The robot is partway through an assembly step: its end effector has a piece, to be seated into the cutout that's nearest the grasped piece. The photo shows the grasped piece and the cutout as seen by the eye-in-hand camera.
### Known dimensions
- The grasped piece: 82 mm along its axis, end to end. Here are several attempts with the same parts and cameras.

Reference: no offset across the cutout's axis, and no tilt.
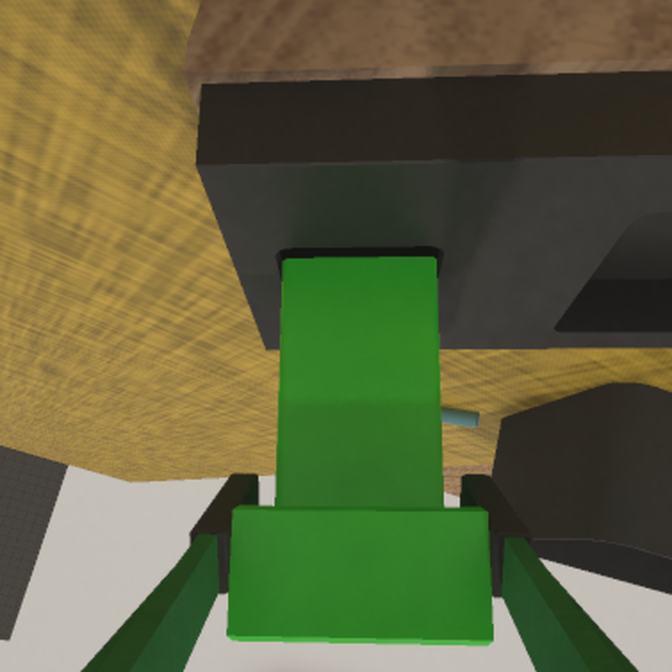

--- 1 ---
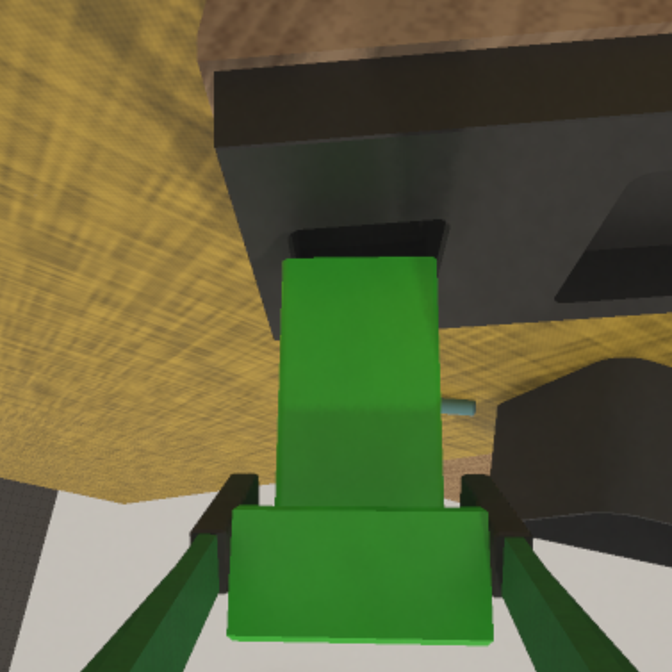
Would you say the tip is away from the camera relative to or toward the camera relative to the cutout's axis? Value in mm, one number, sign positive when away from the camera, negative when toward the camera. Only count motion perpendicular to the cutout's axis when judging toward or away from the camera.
-3

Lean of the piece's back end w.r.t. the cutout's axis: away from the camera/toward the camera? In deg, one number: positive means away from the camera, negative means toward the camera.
0.7

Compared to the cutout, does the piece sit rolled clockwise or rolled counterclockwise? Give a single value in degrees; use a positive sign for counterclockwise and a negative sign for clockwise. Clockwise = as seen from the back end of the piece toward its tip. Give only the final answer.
0.3

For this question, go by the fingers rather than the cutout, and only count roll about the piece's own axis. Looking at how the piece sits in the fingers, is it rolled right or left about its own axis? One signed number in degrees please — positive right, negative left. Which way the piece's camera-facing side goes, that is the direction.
0.0

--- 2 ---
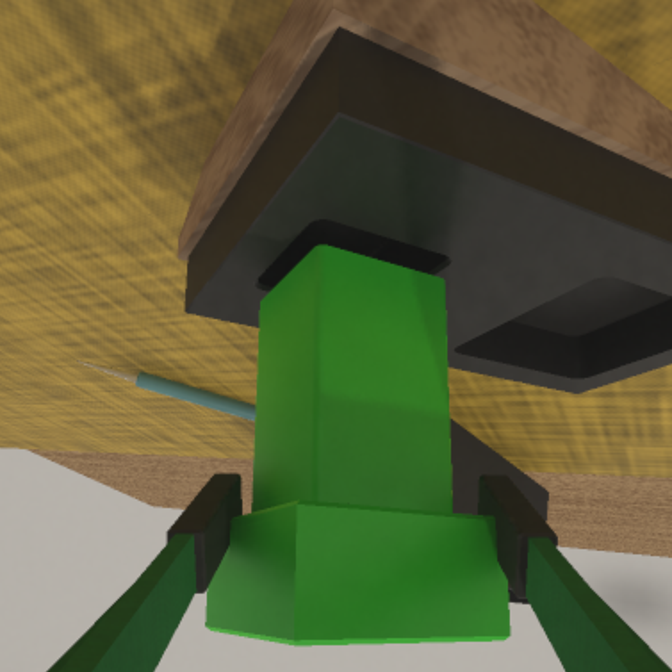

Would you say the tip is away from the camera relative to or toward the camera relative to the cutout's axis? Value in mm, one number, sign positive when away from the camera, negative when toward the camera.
0

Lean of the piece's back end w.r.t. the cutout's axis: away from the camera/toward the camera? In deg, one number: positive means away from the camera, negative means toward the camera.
-0.1

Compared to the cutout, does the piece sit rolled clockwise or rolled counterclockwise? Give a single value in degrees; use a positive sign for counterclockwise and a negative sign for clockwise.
0.0

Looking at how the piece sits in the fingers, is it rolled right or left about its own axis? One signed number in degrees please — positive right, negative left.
30.7

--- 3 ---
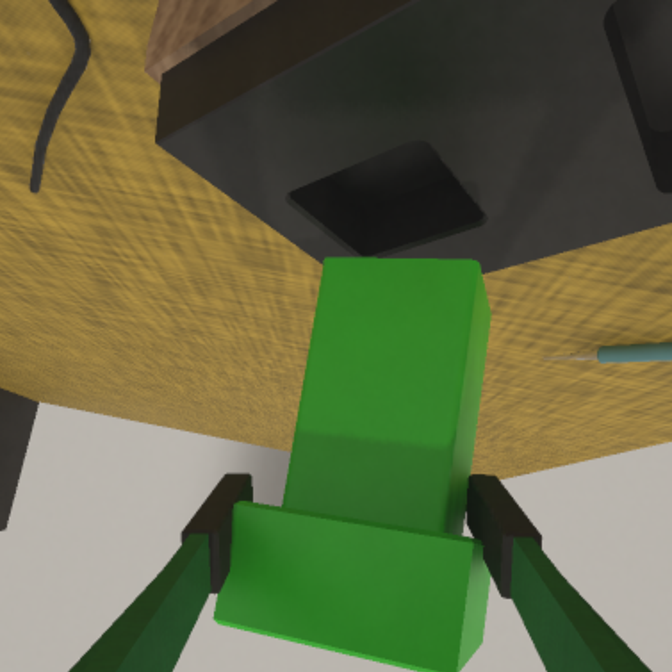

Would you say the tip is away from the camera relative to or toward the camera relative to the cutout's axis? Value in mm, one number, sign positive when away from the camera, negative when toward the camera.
3

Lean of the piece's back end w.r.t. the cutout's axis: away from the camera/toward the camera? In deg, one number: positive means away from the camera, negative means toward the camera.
5.4

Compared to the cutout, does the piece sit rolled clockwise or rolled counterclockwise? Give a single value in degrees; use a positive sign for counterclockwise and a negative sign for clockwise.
-16.5

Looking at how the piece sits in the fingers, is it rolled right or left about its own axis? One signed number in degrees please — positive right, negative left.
-15.8

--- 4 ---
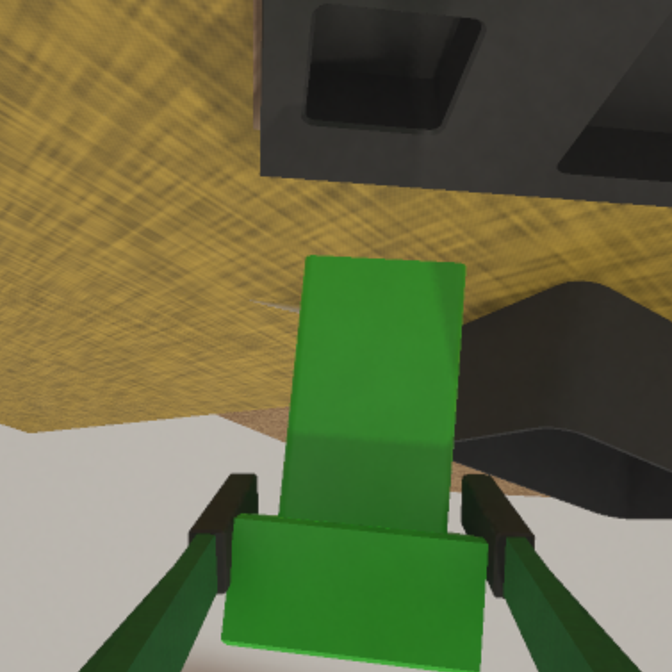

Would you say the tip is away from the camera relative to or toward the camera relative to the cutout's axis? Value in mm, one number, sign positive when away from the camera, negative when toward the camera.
11

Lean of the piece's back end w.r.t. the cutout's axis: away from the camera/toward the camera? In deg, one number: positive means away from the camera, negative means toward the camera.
4.6

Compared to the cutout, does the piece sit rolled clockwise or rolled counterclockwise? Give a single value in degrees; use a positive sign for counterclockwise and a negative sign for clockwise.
11.6

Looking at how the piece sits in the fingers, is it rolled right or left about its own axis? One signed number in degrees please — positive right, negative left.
-2.9

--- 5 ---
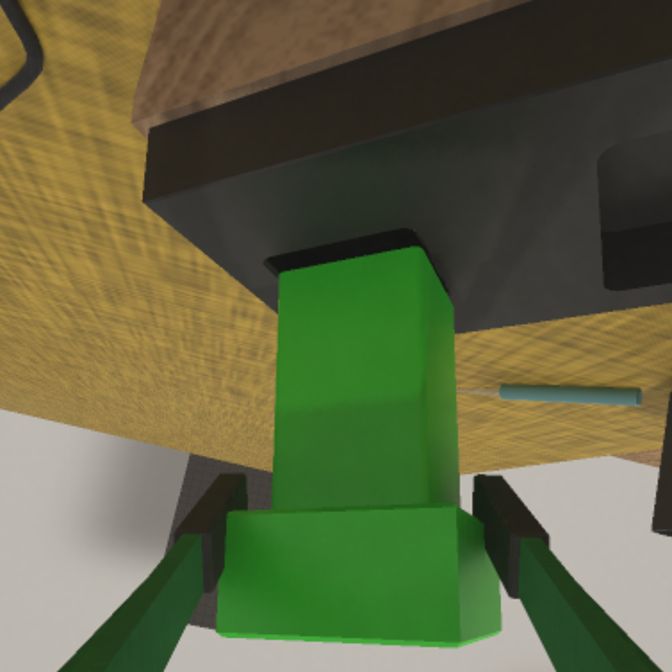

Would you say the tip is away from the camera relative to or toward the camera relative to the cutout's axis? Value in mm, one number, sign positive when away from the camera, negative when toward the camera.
0

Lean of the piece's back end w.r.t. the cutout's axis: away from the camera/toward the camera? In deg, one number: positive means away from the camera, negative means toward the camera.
0.0

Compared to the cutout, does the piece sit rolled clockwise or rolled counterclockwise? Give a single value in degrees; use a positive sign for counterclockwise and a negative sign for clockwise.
-0.9

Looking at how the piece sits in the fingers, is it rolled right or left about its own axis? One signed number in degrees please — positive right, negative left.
-19.9

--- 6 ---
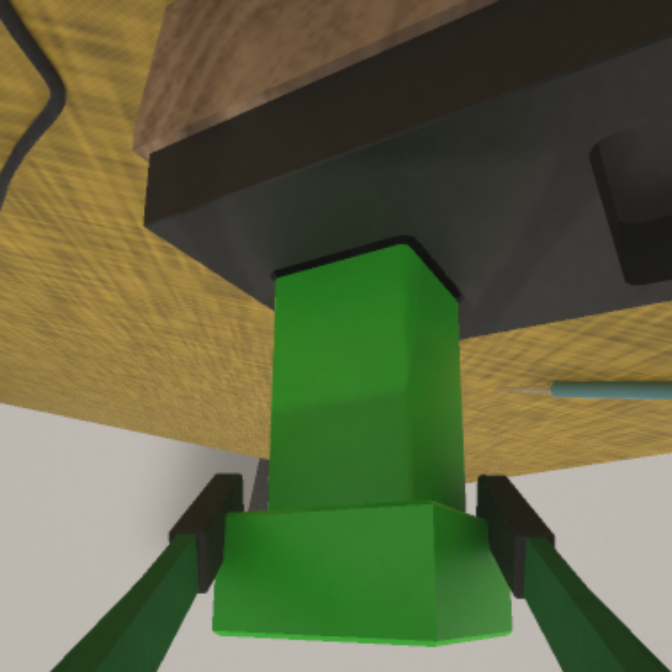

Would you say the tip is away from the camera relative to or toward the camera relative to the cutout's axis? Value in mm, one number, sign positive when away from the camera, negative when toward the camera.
0

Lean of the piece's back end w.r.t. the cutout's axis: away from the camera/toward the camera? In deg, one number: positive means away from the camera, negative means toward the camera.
-0.3

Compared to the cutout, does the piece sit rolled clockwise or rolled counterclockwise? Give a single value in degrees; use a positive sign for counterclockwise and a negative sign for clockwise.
0.0

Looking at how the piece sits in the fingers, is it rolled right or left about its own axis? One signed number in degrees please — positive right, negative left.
-27.3

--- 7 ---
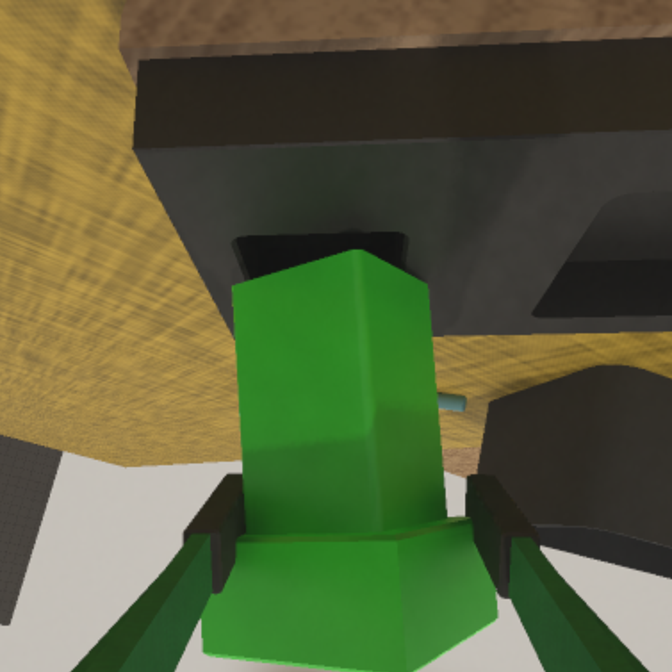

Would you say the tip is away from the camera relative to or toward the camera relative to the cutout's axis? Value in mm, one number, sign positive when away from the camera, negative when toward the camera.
0

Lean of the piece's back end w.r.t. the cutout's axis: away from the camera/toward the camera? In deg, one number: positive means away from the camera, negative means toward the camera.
7.3

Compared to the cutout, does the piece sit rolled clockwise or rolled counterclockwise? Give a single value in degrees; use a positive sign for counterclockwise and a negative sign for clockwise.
30.7

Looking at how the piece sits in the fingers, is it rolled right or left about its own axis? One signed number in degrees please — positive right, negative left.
-30.3
